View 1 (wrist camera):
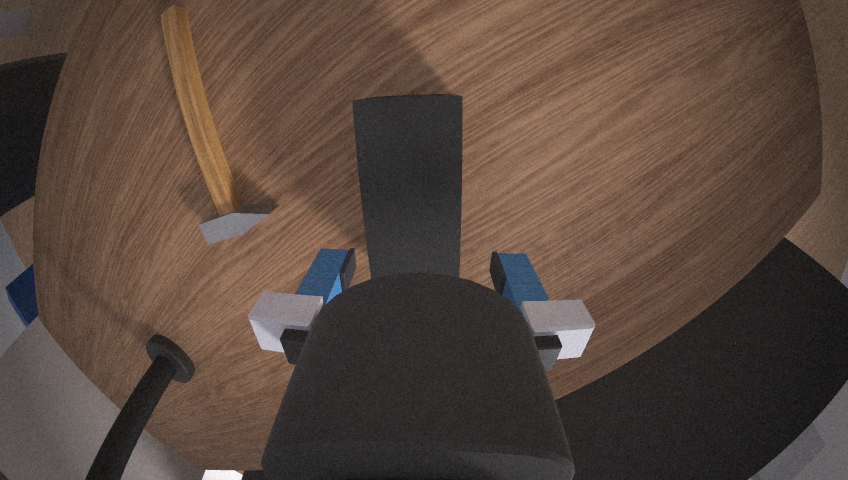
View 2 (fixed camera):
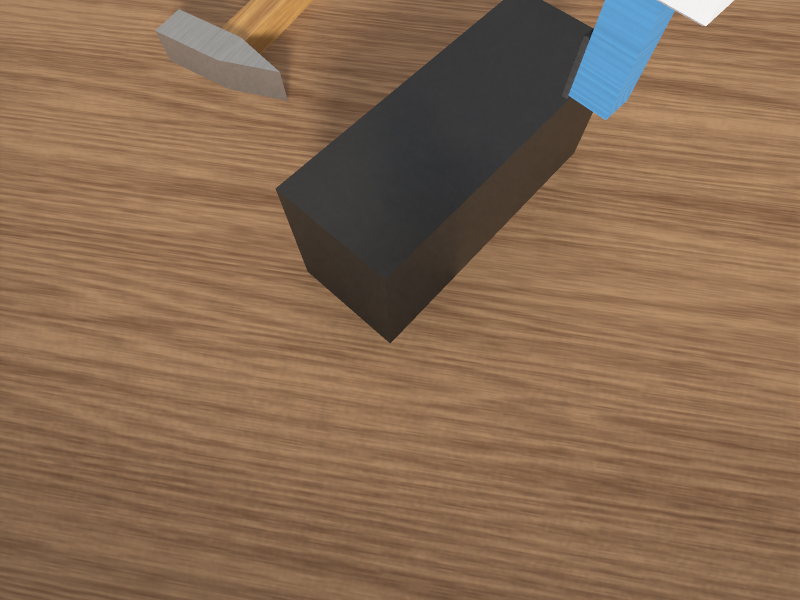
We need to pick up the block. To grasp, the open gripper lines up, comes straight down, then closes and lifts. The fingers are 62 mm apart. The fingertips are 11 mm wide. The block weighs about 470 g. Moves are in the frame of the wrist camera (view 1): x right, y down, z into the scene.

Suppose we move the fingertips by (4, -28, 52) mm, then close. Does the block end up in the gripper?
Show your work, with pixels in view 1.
Open fingertips: (379, 207) and (478, 210)
Their height above the table: 43 mm
Way in: a finger hits the block at (373, 231).
Answer: No.

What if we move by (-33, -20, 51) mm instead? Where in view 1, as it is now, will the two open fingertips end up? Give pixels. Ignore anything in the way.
(323, 221) and (420, 223)

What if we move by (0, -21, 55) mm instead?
(374, 220) and (472, 222)

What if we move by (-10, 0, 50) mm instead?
(356, 252) and (456, 255)

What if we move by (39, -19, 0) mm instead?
(440, 215) and (566, 220)
